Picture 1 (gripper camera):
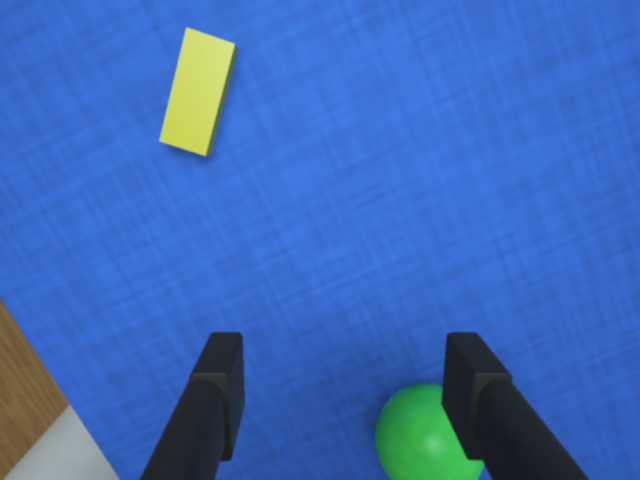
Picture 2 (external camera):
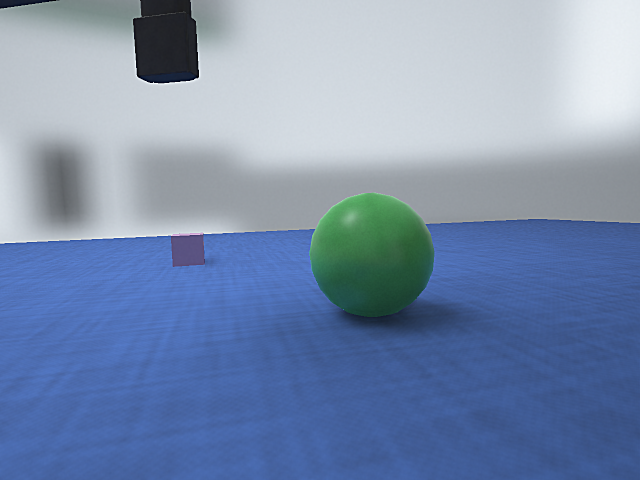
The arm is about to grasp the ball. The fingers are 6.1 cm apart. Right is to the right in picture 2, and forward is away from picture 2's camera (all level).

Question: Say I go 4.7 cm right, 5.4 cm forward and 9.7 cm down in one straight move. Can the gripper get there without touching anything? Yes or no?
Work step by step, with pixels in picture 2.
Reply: Path of the gripper's tip: (112, 46) to (272, 282)
Height above the table: 11.0 cm to 1.2 cm
Nothing is in the way.
Answer: Yes
